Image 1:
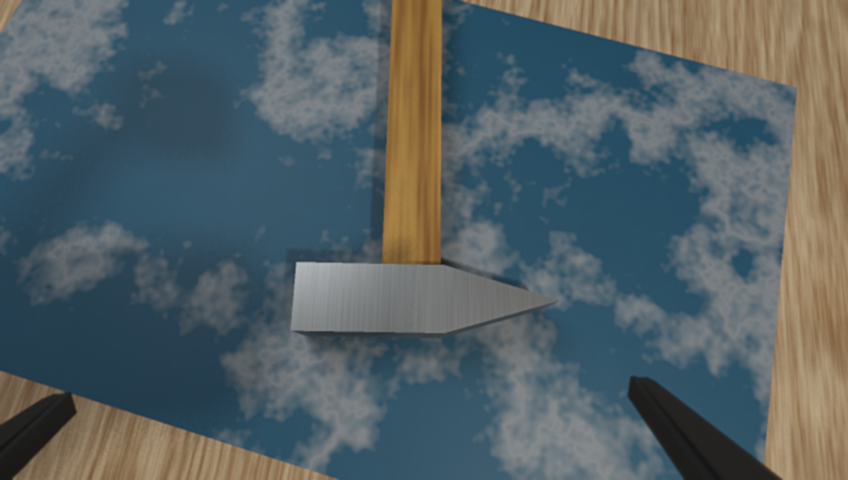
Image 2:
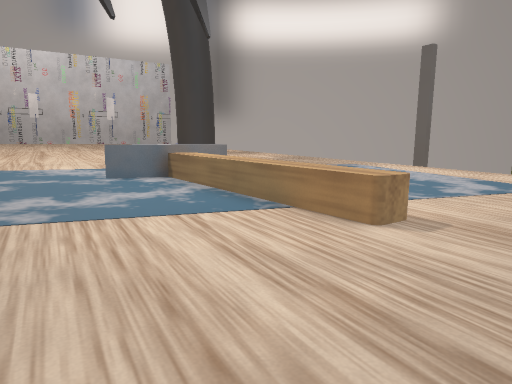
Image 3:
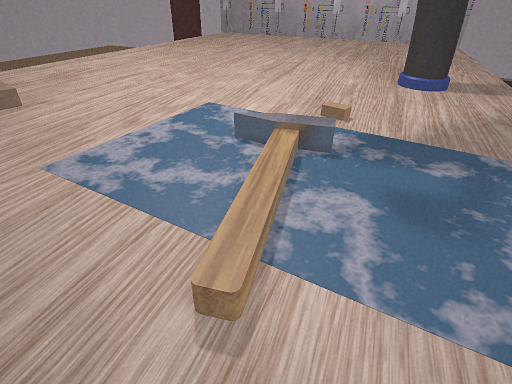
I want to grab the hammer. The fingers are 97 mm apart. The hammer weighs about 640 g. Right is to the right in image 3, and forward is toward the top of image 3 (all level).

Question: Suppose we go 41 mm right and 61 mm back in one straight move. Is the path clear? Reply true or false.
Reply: true
